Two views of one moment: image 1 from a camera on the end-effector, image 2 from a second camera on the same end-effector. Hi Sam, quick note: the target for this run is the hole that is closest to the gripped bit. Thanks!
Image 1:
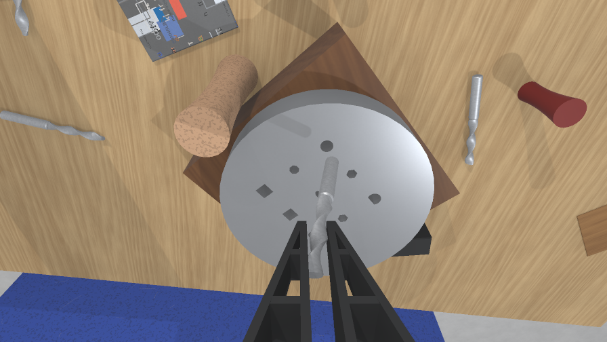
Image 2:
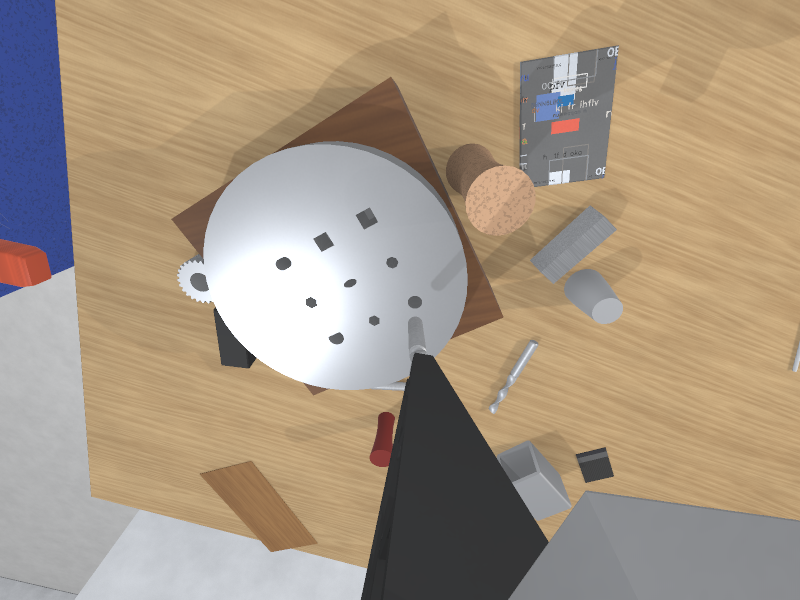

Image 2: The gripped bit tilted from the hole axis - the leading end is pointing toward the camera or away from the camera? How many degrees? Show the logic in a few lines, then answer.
Leading end at (415, 322)
20 mm back along its center line: (416, 343)
If it were straight, that would be at (414, 350)
The difference has a component of 7.5 px toward the camera
At about 2.34 px/mm, that's 7.5 / 2.34 = 3.2 mm
Its rear end leans asin(3.2 / 20) = 9° that way, so its leading end points away from the camera
Final answer: 9 degrees away

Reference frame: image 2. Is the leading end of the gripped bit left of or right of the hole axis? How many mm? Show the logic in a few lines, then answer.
Leading end at (415, 322), hole at (415, 302)
Gap along the axis ≈ 15.9 mm
Pushed straight in, it lands at (415, 305)
Its miss has a component of 0.9 px right
Scale that way ≈ 2.24 px/mm
Offset = 0.9 / 2.24 = 0.4 mm
Final answer: 0.4 mm right

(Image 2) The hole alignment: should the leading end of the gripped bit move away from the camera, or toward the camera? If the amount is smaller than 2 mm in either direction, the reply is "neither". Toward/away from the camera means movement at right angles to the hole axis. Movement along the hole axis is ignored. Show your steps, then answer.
Image 2: leading end at (415, 322), hole at (415, 302)
Image 1: leading end at (332, 161), hole at (326, 146)
Let g be the gap along the axis, d the offset away from image 2's camera, and s the offset to the right in image 2
s ≈ 0.4 mm
In image 2 it looks 8.4 mm out along the axis: 0.45 g + 0.89 d = 8.4
In image 1 it looks 1.4 mm across the axis (right is positive): 1.0 d - 0.02 s = 1.4
Solving: g = 15.9 mm, d = 1.4 mm
Final answer: neither

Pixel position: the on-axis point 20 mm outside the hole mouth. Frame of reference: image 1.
(329, 167)

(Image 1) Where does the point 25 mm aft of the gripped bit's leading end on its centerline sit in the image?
(326, 193)

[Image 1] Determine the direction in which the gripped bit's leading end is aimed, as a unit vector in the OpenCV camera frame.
[0.17, -0.51, 0.84]

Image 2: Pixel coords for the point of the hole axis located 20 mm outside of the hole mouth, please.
(414, 325)

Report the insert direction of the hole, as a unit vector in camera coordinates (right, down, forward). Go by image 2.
[0.06, -0.46, 0.89]

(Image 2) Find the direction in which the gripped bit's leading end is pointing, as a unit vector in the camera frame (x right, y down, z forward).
[0.01, -0.31, 0.95]

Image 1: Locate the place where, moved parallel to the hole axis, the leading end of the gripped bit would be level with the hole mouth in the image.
(329, 145)

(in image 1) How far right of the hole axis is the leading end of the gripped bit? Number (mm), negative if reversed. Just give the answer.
1.4

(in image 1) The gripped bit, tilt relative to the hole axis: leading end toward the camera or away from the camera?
Away
